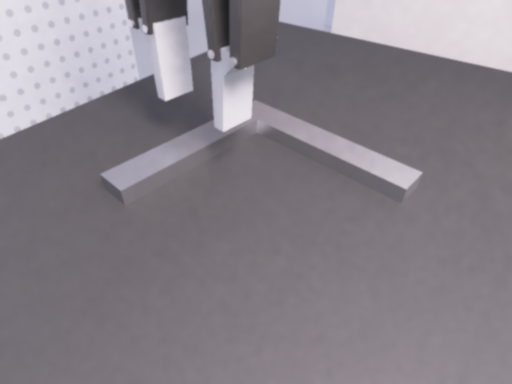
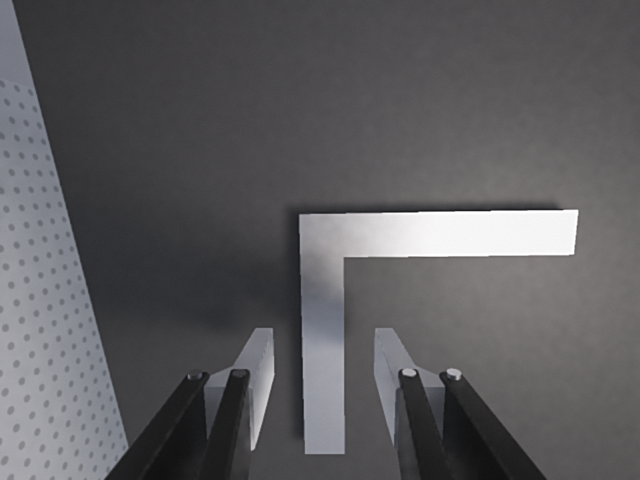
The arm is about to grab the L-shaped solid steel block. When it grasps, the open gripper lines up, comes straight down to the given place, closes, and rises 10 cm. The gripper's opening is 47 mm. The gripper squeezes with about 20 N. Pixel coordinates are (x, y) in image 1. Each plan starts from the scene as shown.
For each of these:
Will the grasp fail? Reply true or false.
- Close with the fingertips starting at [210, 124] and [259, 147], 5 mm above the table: false
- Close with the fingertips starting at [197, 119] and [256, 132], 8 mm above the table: true
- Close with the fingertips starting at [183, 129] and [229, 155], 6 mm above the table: false
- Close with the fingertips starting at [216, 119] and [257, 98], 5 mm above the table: true
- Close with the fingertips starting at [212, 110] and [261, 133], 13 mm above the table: true
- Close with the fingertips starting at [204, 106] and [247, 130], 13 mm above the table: true
